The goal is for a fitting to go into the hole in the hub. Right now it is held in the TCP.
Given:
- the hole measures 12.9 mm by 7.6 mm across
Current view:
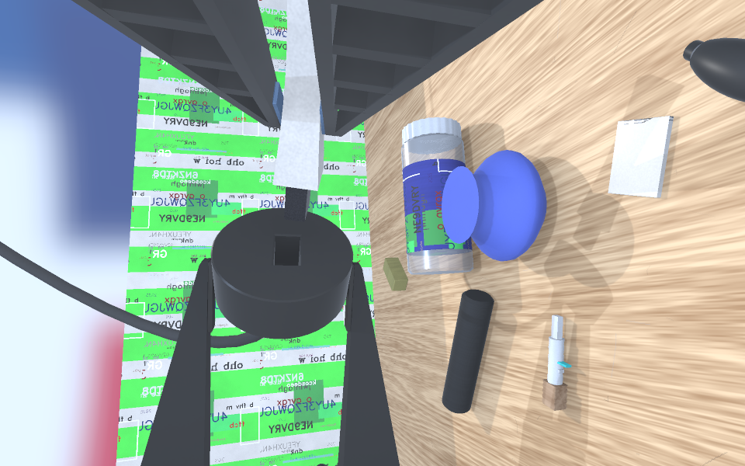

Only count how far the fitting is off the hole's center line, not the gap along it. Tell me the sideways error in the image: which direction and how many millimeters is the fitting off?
Right, 2.2 mm
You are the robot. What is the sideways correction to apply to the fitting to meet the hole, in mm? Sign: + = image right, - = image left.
-2.2 mm
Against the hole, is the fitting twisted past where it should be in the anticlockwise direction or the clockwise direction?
clockwise
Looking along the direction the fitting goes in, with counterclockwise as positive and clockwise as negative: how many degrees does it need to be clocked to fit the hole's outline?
9°
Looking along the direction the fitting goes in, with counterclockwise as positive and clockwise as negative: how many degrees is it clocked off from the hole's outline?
-9°
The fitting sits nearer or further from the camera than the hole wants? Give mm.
Further, 9.4 mm.
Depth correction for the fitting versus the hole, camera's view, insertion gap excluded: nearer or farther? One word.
nearer
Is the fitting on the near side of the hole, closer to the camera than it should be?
No
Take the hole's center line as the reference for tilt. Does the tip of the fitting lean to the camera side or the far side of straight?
It leans to the camera side, by 9°.
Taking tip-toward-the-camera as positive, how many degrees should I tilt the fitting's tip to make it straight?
-9 degrees
